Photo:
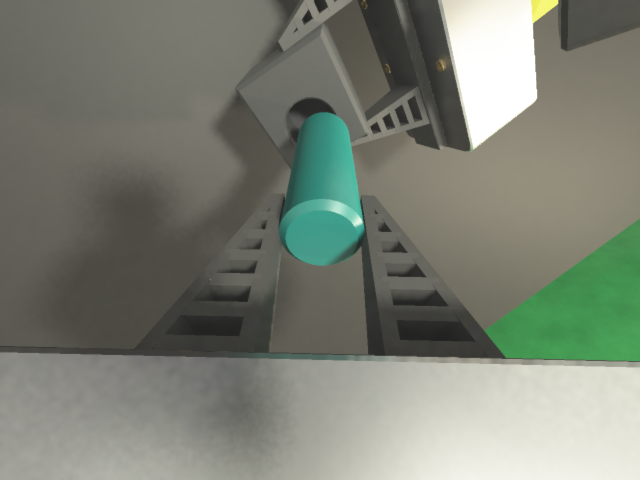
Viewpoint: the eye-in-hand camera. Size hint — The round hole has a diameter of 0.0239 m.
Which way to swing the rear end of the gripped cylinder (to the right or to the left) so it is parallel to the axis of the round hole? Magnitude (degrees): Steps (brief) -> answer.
Tip at (323, 137)
50 mm back along its center line: (322, 193)
If it were straight, that would be at (322, 198)
The difference has a component of 0.3 px to the left
At about 2.97 px/mm, that's 0.3 / 2.97 = 0.1 mm
Its rear end leans asin(0.1 / 50) = 0° that way
So: 0°
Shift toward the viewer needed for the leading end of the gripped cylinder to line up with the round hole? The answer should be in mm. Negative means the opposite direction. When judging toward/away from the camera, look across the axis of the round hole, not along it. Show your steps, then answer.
Tip at (323, 137), round hole at (311, 126)
Gap along the axis ≈ 3.1 mm
Pushed straight in, it lands at (323, 134)
Its miss has a component of 7.4 px away from the viewer
Scale that way ≈ 2.11 px/mm
Offset = 7.4 / 2.11 = 3.5 mm
So: 3.5
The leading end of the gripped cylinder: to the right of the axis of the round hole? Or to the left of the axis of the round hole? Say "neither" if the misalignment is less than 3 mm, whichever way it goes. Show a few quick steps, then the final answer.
Tip at (323, 137), round hole at (311, 126)
Gap along the axis ≈ 3.1 mm
Pushed straight in, it lands at (323, 134)
Its miss has a component of 13.4 px to the right
Scale that way ≈ 2.13 px/mm
Offset = 13.4 / 2.13 = 6.3 mm
So: Right
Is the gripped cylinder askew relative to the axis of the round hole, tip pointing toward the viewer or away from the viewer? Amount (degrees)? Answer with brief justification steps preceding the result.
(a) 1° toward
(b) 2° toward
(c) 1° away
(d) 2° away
If it were straight, the gripped cylinder would be seen about 23° from end-on
It's seen about 21° from end-on
Its rear end leans 23 - 21 = 2° toward the viewer, so its tip points away from the viewer
So: d
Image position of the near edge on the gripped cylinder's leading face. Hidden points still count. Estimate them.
(325, 115)
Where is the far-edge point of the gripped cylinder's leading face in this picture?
(322, 157)
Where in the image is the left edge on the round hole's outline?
(285, 124)
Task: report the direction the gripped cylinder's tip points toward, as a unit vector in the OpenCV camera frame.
[0.02, -0.65, 0.76]
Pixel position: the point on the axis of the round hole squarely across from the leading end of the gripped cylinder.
(310, 128)
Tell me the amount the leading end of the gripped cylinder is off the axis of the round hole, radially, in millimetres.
7.2 mm
